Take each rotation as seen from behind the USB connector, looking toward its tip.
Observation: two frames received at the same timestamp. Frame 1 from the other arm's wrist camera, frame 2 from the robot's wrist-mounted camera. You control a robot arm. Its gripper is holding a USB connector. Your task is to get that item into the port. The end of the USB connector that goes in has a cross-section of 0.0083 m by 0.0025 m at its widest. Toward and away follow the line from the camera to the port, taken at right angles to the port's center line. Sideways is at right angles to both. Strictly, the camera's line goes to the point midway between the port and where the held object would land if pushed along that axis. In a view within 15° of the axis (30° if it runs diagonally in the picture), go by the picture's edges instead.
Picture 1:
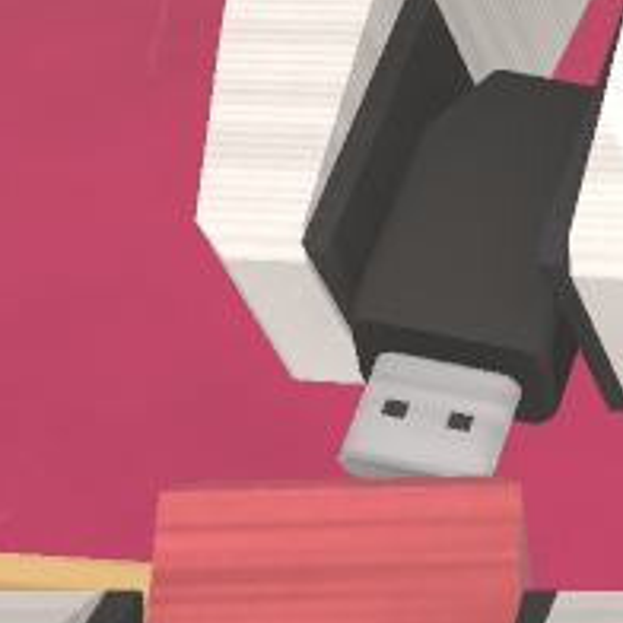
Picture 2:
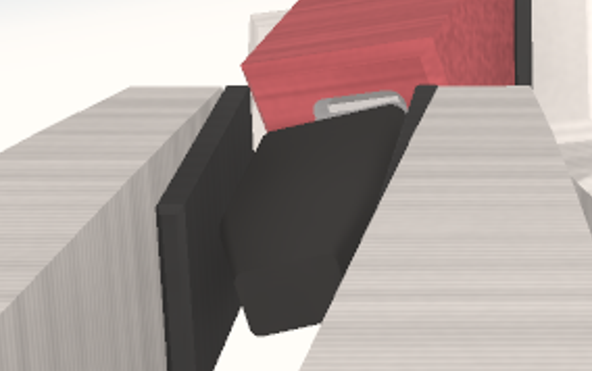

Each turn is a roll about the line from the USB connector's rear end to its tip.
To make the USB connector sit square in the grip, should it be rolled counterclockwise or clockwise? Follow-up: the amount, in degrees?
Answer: 14° clockwise

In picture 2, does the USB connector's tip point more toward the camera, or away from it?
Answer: away

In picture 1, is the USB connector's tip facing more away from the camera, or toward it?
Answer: toward

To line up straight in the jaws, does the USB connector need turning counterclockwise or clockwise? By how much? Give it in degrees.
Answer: 14° clockwise
